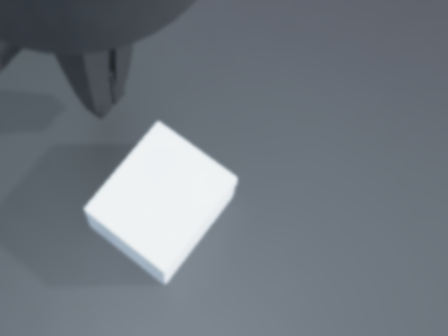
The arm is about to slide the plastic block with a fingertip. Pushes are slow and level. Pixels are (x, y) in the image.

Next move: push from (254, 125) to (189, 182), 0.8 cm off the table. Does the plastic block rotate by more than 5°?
No.
